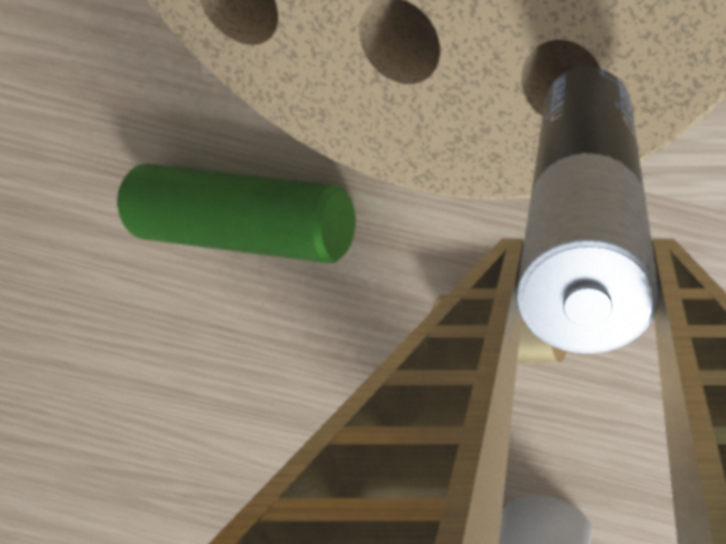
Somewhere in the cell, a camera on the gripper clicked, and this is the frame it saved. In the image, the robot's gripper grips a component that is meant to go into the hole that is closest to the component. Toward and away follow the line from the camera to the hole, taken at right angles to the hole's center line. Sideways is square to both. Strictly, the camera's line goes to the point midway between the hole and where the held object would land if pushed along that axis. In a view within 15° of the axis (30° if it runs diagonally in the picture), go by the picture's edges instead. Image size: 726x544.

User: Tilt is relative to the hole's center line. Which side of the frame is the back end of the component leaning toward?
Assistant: Right

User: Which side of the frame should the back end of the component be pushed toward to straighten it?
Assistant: Left

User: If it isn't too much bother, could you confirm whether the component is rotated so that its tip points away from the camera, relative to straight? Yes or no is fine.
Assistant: Yes

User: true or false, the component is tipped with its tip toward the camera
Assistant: false

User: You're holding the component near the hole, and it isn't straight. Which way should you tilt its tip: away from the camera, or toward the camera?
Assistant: toward

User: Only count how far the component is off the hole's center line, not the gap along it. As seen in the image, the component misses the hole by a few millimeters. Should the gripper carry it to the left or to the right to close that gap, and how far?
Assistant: To the left, 7 mm

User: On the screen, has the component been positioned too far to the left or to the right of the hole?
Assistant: It has been positioned too far to the right.
